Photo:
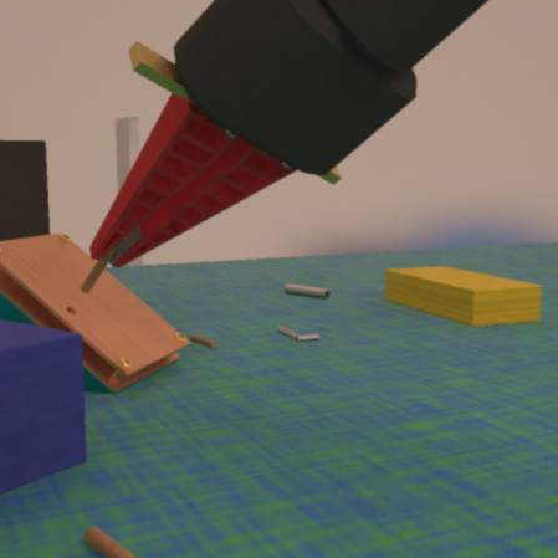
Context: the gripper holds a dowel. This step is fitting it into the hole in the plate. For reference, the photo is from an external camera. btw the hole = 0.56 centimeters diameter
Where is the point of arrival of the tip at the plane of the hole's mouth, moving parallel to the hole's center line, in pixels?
(70, 311)
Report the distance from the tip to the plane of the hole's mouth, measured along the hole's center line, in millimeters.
14 mm
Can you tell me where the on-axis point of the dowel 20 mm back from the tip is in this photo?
(103, 261)
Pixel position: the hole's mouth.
(71, 310)
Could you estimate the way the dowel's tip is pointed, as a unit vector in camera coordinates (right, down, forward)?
[-0.57, 0.73, 0.37]
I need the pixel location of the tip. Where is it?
(84, 290)
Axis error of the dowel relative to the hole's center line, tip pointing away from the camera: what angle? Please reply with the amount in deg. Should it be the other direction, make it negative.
5
